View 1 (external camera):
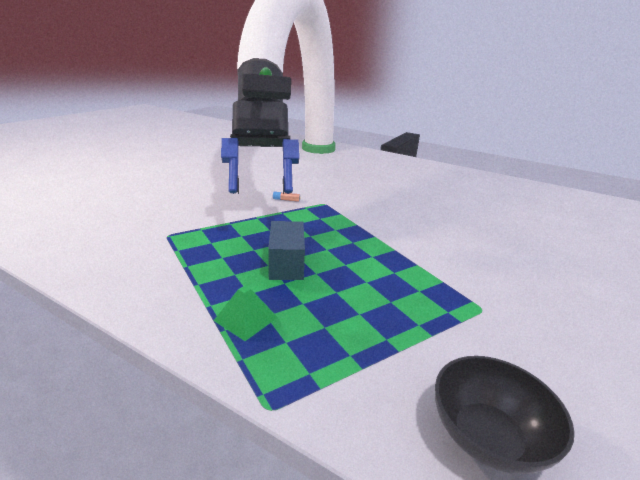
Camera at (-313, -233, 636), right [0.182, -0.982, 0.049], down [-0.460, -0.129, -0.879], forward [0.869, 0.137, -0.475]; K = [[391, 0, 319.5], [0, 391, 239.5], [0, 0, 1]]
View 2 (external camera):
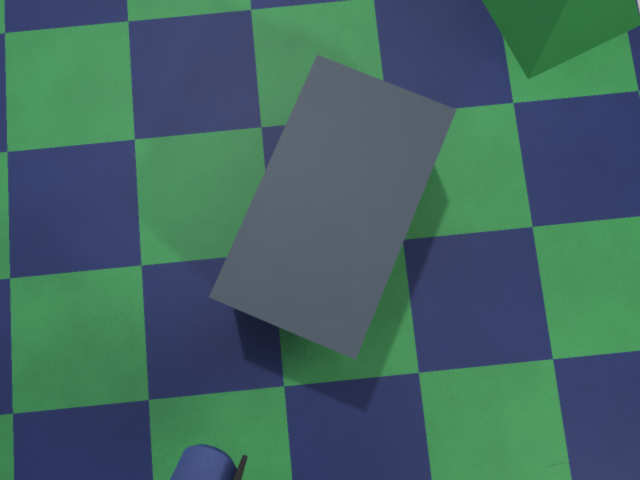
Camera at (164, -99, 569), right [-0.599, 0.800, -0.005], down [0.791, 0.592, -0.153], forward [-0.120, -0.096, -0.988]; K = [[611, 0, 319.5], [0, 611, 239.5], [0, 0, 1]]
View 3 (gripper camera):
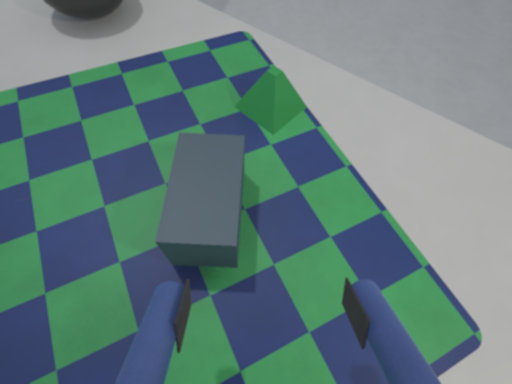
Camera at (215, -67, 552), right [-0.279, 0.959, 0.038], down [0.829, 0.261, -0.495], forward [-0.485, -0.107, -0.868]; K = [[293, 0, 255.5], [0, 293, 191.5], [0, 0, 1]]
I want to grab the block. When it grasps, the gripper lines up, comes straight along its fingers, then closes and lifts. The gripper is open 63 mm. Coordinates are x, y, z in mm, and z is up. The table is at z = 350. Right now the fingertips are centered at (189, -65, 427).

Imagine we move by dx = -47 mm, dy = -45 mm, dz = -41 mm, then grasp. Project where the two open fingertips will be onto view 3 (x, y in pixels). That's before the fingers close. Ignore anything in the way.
(162, 208) and (263, 208)

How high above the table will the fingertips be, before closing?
36 mm

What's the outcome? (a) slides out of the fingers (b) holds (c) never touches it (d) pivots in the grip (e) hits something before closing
b
